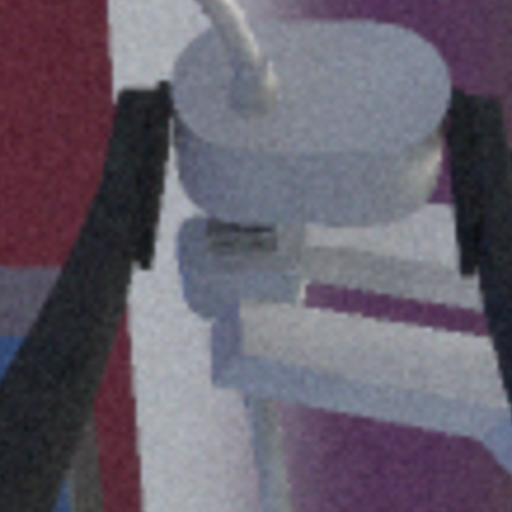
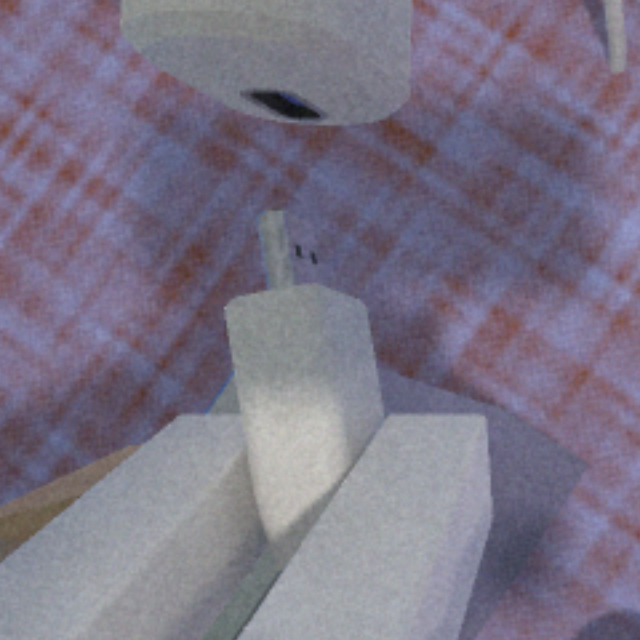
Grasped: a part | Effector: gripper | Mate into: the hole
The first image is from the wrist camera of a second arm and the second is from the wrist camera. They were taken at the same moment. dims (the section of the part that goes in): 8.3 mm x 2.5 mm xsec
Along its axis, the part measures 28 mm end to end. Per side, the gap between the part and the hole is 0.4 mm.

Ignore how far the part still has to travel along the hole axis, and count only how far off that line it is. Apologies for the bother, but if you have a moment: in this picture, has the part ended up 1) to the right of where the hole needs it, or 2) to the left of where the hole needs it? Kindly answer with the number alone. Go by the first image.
2
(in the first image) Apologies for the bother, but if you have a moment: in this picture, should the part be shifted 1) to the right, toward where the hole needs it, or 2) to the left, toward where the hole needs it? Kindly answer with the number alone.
1
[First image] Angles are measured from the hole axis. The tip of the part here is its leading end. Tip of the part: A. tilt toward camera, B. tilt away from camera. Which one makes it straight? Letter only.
B
